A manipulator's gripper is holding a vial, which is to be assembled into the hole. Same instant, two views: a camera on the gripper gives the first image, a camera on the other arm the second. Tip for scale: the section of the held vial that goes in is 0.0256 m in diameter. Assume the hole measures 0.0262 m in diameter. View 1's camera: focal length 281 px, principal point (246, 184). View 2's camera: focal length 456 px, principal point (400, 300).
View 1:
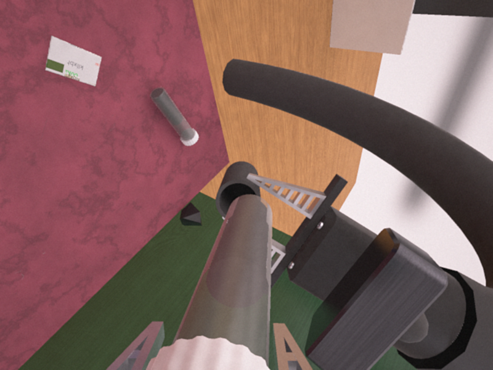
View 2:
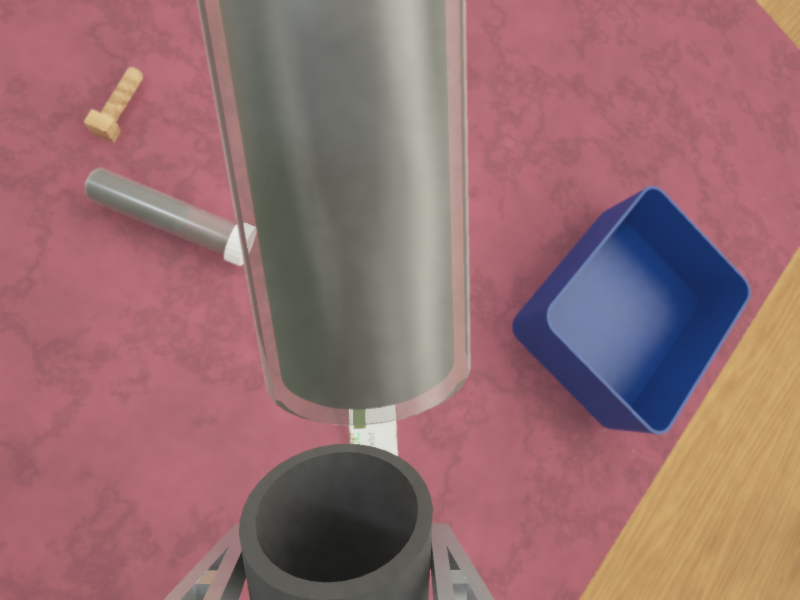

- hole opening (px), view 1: (238, 201)
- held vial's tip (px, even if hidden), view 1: (250, 214)
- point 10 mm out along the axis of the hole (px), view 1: (237, 206)
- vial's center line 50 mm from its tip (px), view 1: (239, 262)
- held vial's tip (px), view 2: (369, 372)
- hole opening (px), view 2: (338, 506)
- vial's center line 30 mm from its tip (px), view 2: (346, 122)
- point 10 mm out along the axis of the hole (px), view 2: (335, 458)
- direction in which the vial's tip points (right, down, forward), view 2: [0.06, 0.94, 0.33]
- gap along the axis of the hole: 29.2 mm
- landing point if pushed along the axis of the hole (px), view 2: (372, 538)
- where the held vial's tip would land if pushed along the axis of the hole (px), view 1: (250, 198)

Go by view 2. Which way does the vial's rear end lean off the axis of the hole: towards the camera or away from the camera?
away

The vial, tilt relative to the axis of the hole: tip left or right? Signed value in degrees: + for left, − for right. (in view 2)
-4

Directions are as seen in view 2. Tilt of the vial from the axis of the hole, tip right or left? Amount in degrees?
right, 4°

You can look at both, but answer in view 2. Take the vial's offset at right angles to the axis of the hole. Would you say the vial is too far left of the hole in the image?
No

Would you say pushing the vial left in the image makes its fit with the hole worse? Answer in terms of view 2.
No

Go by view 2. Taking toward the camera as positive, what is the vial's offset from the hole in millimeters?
6.7 mm

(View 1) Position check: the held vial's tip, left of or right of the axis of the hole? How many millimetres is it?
right, 8.1 mm
